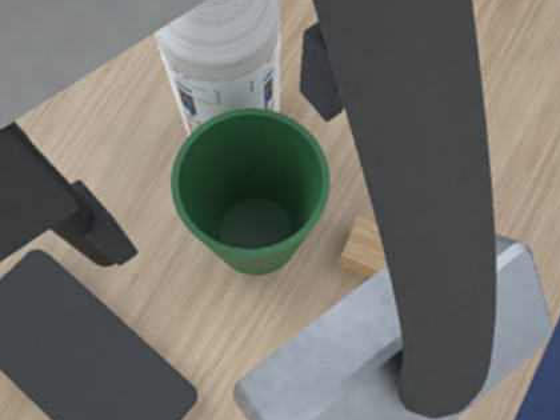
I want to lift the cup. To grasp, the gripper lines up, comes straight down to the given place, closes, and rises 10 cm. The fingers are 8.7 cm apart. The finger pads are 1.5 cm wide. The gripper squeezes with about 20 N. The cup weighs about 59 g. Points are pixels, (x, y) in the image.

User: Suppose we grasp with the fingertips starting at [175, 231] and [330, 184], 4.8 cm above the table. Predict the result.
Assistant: It's held firmly, and lifts cleanly.
